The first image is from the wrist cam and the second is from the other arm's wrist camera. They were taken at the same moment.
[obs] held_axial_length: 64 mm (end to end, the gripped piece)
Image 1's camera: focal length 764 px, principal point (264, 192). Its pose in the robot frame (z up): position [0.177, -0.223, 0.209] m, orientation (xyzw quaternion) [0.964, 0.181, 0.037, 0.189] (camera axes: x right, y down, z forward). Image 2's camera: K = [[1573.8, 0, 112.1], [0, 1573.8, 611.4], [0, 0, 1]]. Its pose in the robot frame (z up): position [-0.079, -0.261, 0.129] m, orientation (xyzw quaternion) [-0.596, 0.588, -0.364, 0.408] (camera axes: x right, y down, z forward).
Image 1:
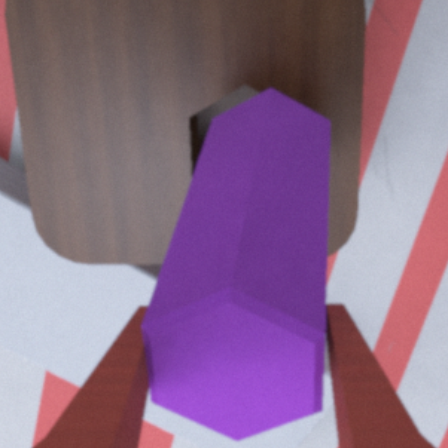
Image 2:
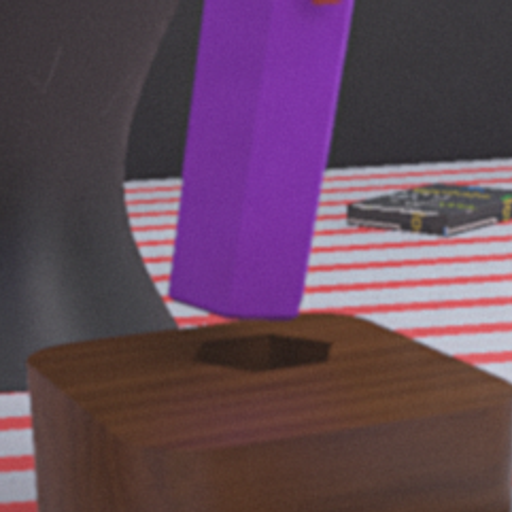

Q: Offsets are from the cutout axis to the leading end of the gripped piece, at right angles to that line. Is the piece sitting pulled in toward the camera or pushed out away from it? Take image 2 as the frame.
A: Pushed out away from the camera, 3.7 mm.

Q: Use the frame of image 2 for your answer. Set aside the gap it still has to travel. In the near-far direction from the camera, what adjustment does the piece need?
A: Move it nearer the camera.

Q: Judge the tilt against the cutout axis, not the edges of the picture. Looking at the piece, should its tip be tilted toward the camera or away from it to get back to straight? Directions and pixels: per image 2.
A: toward

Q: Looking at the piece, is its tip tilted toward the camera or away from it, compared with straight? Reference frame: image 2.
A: away

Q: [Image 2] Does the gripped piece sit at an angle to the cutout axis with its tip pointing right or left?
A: Left

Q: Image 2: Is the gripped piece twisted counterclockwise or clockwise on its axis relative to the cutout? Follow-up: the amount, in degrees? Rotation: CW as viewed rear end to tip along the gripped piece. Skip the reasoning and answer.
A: 0°

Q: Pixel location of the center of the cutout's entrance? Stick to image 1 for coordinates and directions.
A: (246, 147)

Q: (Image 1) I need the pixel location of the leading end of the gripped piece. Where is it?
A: (272, 147)

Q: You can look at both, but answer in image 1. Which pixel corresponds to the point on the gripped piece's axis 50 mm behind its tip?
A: (245, 306)

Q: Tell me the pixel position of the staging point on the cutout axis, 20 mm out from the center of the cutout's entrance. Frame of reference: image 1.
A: (244, 183)

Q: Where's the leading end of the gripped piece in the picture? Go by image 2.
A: (235, 303)

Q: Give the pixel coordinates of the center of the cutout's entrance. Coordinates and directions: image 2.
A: (262, 352)

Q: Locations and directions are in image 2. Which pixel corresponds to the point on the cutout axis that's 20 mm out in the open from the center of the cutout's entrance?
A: (261, 236)

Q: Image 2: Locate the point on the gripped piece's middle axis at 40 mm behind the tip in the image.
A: (270, 65)

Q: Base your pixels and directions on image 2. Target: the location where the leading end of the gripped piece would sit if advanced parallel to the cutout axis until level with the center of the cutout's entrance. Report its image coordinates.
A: (236, 347)

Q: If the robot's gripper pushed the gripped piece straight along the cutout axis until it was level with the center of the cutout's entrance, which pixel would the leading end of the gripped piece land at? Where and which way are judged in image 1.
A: (271, 134)
